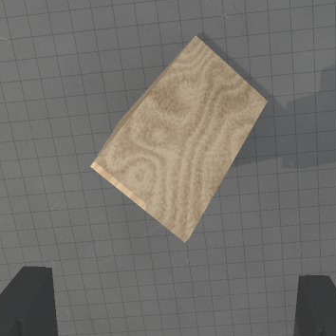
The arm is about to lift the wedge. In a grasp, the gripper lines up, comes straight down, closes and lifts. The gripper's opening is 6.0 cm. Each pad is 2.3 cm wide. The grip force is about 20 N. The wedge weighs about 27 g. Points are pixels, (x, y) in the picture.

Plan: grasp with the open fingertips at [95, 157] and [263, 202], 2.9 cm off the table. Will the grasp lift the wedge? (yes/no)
yes
